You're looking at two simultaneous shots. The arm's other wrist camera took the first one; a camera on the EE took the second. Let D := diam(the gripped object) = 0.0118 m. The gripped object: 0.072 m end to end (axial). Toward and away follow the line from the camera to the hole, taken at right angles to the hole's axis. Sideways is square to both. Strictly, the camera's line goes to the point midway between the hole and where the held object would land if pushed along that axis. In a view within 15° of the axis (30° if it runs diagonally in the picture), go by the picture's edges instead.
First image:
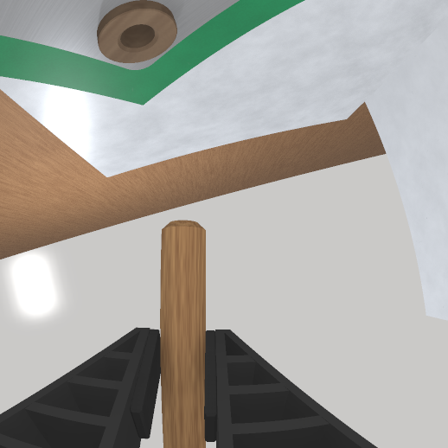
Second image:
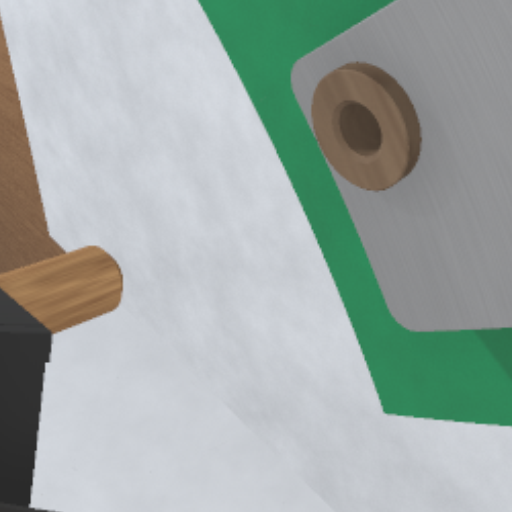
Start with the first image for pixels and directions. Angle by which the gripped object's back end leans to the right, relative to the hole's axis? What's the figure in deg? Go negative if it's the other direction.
-15.8
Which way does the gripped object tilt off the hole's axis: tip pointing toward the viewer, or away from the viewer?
away
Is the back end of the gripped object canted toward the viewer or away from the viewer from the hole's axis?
toward
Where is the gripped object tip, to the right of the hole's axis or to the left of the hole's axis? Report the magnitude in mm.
left, 0.1 mm
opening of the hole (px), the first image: [138, 38]
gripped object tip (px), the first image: [183, 223]
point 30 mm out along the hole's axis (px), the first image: [154, 108]
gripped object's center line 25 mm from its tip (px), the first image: [182, 318]
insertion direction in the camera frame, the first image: [-0.27, -0.96, 0.10]
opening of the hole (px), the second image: [356, 132]
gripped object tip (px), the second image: [108, 275]
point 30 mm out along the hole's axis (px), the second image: [260, 191]
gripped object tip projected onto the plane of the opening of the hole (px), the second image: [356, 131]
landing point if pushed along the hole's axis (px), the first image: [137, 38]
